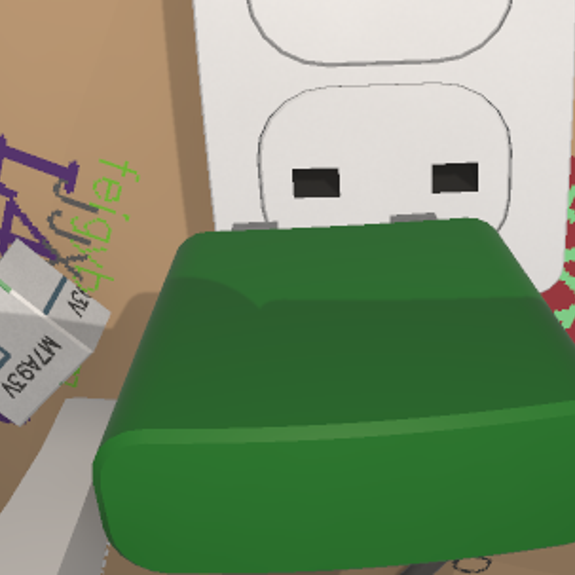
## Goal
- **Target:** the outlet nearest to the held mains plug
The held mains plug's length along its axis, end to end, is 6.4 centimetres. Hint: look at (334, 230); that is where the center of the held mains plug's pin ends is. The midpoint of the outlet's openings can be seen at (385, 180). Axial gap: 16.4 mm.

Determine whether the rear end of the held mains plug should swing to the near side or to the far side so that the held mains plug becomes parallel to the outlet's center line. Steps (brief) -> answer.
If it were straight, the held mains plug would be seen about 28° from end-on
It's seen about 19° from end-on
Its rear end leans 28 - 19 = 9° to the near side, so its leading end points to the far side
Final answer: Far side
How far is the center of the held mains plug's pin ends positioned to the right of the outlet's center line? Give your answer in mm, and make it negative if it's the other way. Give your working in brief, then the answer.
Leading end at (334, 230), outlet at (385, 180)
Gap along the axis ≈ 16.4 mm
Pushed straight in, it lands at (336, 182)
Its miss has a component of 48.8 px left
Scale that way ≈ 6.32 px/mm
Offset = 48.8 / 6.32 = 7.7 mm
Final answer: -7.7
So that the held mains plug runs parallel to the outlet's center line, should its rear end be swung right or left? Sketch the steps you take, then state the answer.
Leading end at (334, 230)
50 mm back along its center line: (356, 410)
If it were straight, that would be at (324, 483)
The difference has a component of 34.6 px right
At about 11.3 px/mm, that's 34.6 / 11.3 = 3.1 mm
Its rear end leans asin(3.1 / 50) = 4° that way, so its leading end points left
Final answer: Left
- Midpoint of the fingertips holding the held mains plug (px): (360, 416)
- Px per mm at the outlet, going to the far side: 5.7
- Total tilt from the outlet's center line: 10 degrees
